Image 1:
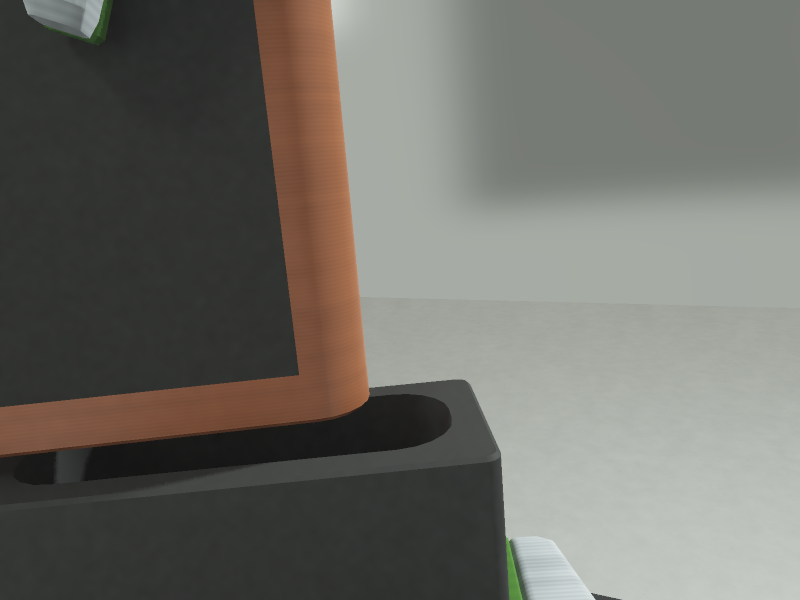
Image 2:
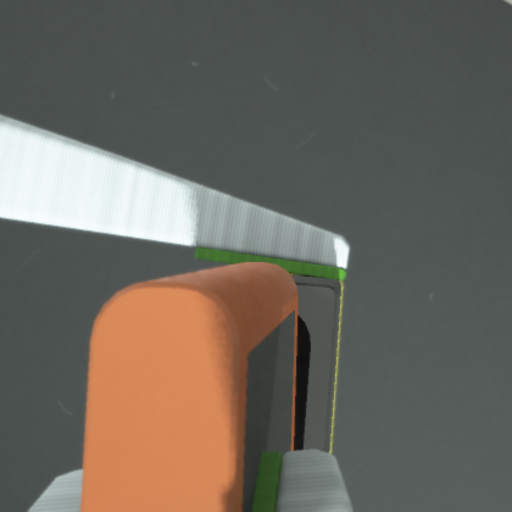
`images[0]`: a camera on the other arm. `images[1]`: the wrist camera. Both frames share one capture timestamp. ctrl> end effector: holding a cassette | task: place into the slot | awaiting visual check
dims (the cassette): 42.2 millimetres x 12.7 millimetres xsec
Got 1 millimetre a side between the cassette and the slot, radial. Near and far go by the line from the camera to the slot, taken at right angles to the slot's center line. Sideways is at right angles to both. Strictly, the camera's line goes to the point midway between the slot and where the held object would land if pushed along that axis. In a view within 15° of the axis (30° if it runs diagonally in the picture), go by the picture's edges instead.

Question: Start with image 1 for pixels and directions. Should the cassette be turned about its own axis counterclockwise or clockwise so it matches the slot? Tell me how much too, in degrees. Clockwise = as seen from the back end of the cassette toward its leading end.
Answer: Clockwise, 3°
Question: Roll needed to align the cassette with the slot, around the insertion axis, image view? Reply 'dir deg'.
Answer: cw 3
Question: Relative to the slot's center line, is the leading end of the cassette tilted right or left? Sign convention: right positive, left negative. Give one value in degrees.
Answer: 0
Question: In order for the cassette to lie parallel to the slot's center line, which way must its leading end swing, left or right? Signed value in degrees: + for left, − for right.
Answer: 0
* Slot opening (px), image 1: x=240, y=434
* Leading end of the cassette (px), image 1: x=164, y=416
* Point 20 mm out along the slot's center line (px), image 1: x=212, y=244
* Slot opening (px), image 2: x=254, y=451
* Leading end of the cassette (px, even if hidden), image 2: x=252, y=405
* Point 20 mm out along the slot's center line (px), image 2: x=231, y=493
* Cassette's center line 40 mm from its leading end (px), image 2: x=190, y=493
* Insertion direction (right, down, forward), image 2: [0.06, 0.12, 0.99]
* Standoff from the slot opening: 2.9 mm
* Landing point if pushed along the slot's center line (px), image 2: x=255, y=401
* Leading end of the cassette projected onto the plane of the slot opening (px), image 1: x=169, y=443
